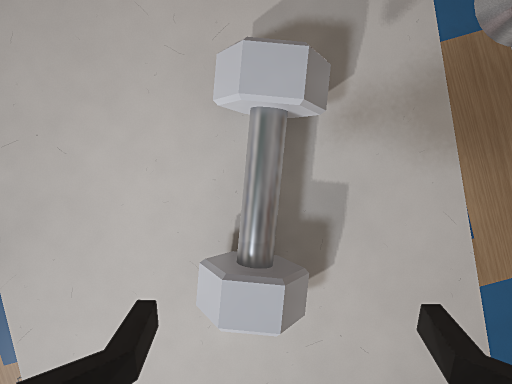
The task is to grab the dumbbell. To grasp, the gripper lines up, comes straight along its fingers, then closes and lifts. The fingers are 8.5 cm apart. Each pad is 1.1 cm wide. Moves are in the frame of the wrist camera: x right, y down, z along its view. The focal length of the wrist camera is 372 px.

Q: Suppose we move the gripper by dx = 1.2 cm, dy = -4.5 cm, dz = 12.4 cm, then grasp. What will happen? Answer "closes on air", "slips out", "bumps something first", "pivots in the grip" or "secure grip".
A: secure grip

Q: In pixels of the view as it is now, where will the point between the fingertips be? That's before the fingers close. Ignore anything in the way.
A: [290, 185]
